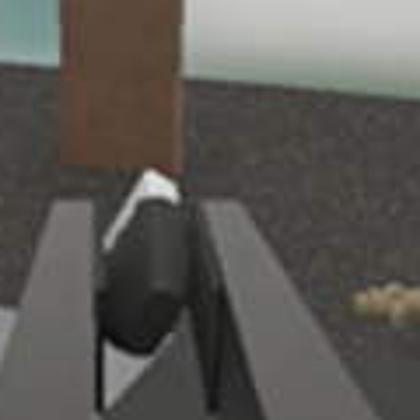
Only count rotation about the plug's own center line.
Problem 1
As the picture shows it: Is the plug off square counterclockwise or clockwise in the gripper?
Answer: clockwise
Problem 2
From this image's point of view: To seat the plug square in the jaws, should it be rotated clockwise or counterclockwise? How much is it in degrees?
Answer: counterclockwise, 30°
